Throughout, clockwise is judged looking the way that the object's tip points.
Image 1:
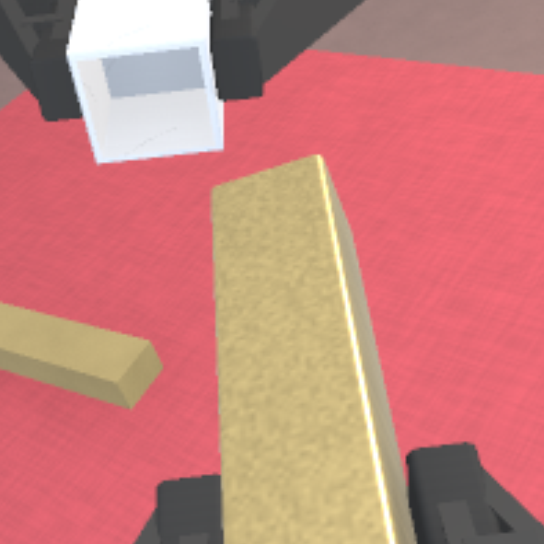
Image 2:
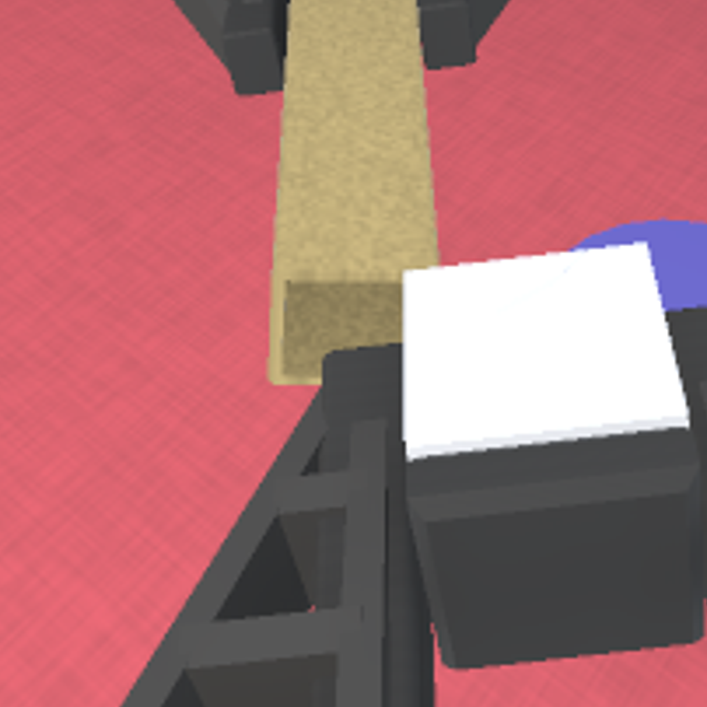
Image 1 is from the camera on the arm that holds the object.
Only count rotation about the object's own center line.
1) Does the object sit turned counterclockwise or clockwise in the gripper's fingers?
counterclockwise

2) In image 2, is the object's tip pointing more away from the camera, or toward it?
toward

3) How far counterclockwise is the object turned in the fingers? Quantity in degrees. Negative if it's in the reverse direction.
13
